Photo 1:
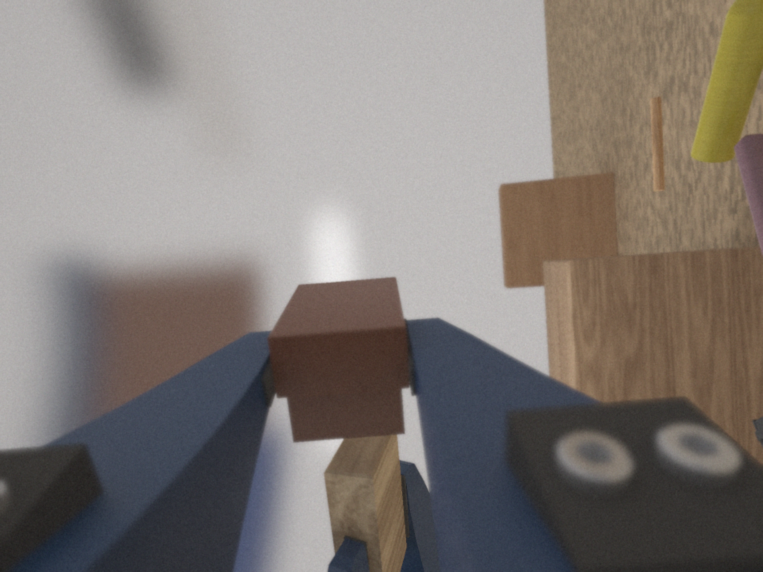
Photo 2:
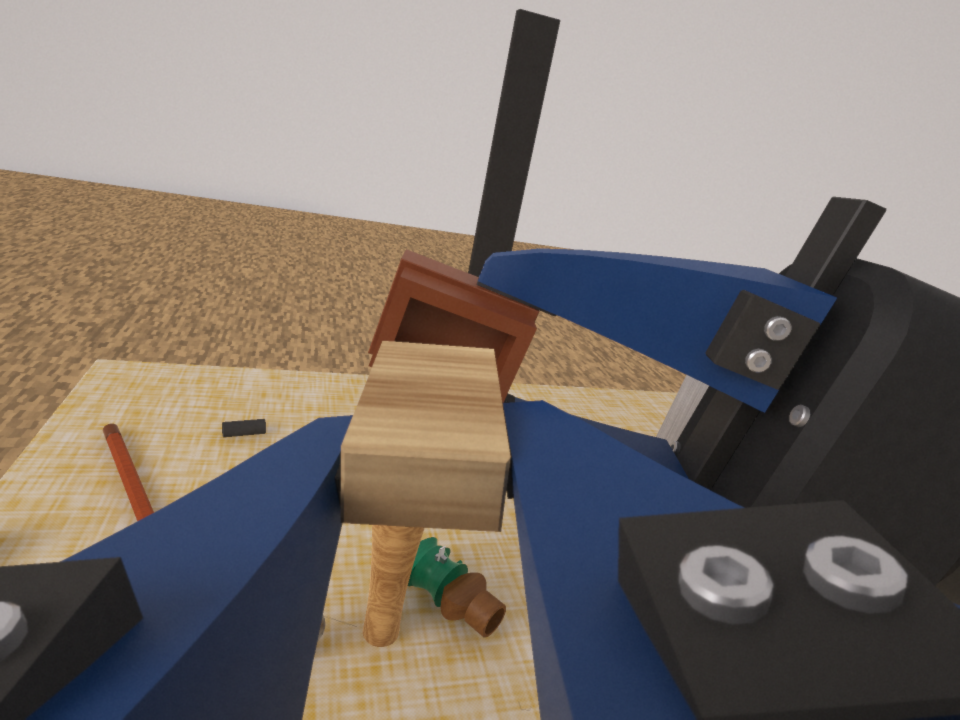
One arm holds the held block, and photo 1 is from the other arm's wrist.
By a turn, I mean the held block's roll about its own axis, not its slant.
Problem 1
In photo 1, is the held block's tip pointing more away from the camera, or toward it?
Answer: Toward
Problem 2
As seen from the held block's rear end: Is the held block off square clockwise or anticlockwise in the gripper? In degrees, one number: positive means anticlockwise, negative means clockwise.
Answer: -9
